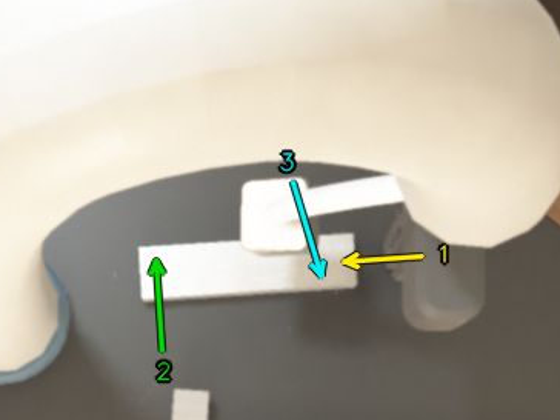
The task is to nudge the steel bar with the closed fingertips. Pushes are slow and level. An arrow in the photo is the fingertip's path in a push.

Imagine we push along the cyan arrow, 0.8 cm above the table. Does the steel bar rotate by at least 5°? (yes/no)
yes
